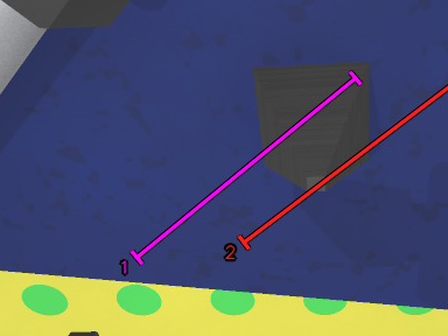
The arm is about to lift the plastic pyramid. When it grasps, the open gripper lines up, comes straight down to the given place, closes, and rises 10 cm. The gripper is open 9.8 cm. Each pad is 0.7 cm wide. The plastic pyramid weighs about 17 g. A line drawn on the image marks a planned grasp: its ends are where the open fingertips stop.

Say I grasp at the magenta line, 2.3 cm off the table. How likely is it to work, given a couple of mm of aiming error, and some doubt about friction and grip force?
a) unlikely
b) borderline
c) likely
a
